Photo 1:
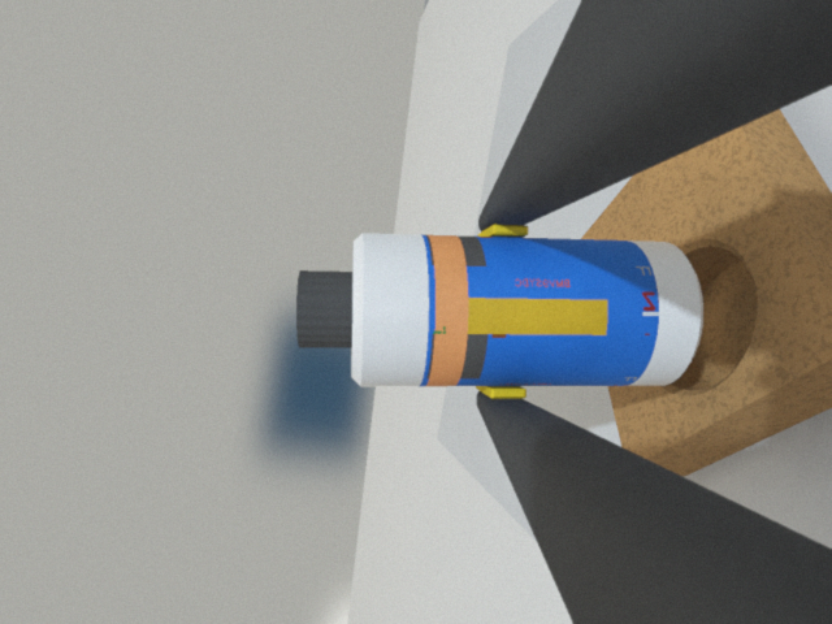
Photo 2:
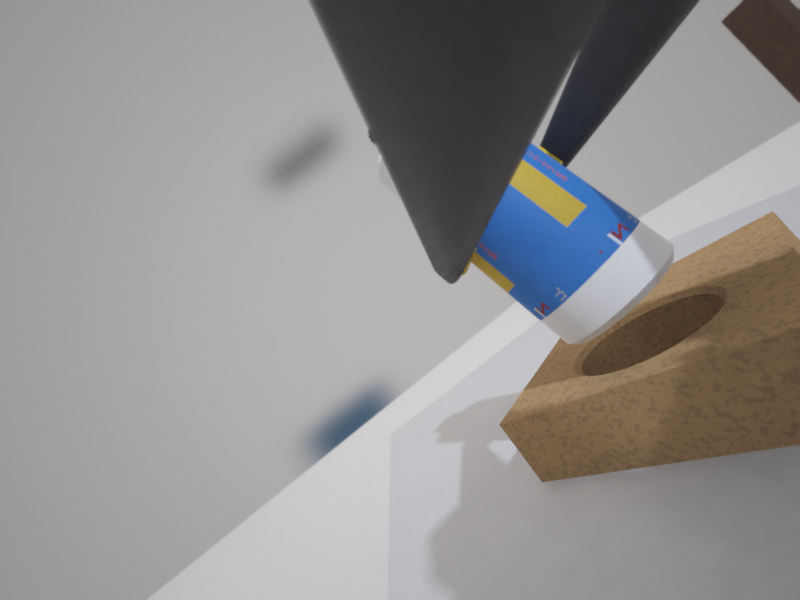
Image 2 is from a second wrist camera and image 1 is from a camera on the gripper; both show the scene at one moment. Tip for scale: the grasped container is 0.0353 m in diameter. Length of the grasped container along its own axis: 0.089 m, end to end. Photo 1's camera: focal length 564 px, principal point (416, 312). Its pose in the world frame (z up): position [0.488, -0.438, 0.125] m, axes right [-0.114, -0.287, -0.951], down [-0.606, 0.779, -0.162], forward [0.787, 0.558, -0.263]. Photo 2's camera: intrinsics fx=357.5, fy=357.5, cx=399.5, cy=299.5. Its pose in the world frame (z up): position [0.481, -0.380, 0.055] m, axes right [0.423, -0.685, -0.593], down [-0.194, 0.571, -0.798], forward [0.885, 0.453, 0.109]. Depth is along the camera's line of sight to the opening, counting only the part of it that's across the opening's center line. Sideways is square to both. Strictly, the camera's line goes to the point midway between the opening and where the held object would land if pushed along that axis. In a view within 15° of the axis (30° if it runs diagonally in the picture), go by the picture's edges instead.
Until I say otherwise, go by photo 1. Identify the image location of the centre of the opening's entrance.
(689, 317)
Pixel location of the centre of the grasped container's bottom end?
(664, 313)
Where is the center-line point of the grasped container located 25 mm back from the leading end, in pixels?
(567, 312)
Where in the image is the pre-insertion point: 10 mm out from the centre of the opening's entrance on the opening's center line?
(657, 310)
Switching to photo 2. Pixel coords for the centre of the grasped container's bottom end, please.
(621, 300)
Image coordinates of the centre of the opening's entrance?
(640, 330)
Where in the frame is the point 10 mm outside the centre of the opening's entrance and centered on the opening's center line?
(616, 301)
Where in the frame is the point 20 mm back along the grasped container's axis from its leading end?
(560, 253)
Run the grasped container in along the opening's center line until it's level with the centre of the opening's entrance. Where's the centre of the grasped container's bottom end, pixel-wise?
(646, 331)
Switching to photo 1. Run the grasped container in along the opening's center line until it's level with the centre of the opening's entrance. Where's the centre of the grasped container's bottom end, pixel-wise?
(697, 320)
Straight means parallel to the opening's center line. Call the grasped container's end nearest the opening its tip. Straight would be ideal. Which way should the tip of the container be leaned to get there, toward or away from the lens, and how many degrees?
Away from the lens, 8°
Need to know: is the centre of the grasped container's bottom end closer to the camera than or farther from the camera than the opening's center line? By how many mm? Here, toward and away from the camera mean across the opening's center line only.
3 mm closer
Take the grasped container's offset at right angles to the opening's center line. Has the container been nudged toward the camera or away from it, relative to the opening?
Toward it
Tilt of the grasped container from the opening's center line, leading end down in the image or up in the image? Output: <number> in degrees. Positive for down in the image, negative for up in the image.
-10
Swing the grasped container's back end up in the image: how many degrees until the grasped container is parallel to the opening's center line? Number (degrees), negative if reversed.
10
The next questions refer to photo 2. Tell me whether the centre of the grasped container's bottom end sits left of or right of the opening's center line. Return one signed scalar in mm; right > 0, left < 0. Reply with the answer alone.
1
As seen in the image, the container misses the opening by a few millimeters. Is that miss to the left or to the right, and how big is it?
To the right, 1 mm
